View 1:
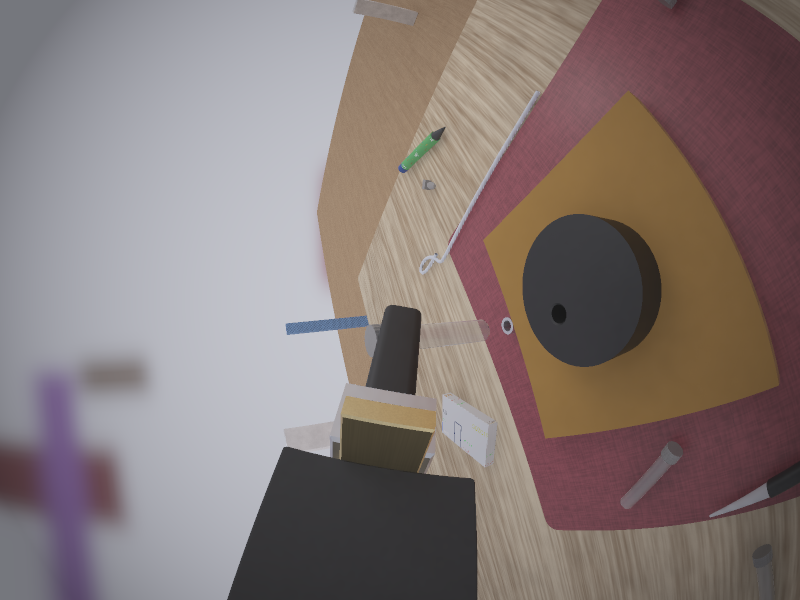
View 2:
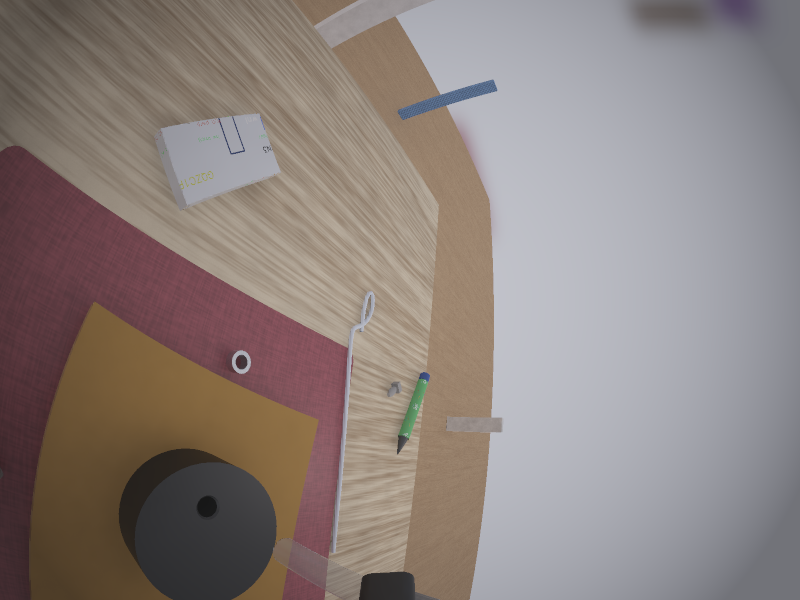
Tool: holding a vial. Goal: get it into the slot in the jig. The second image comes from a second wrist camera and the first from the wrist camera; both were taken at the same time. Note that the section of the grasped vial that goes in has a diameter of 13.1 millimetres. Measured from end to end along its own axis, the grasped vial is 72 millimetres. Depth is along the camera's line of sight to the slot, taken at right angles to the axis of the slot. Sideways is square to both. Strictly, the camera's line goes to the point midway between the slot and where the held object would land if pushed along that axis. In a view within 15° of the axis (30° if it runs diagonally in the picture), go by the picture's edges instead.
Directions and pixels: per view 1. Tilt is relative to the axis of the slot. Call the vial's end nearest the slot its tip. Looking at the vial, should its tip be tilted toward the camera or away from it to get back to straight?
toward
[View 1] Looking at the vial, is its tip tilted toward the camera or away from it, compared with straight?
away
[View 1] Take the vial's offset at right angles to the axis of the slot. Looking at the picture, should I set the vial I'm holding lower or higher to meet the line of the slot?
higher
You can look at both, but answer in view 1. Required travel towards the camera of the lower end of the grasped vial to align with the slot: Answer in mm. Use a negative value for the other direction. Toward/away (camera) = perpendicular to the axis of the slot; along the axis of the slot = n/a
3
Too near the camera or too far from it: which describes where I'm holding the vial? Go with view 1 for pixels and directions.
Too far from it.
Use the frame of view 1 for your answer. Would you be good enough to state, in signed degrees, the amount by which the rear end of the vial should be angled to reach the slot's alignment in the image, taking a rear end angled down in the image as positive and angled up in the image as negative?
+2°
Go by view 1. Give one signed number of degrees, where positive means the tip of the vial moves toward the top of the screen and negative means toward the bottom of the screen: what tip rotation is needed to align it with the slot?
2
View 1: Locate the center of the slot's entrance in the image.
(557, 314)
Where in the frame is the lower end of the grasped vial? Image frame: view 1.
(483, 330)
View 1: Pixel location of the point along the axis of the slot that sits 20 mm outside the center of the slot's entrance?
(539, 317)
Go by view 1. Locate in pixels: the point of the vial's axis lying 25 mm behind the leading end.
(449, 333)
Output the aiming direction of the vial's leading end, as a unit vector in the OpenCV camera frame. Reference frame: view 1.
[0.89, -0.02, 0.46]
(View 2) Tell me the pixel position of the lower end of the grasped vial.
(282, 548)
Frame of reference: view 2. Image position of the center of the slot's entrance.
(208, 507)
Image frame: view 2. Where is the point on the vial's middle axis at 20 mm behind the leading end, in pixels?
(315, 568)
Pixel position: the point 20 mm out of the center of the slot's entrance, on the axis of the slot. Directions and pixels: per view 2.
(225, 520)
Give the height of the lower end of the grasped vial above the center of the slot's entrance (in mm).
69 mm
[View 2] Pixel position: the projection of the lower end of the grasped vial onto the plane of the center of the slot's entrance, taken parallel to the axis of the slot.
(207, 502)
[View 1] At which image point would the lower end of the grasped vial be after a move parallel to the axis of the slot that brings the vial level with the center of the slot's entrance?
(554, 317)
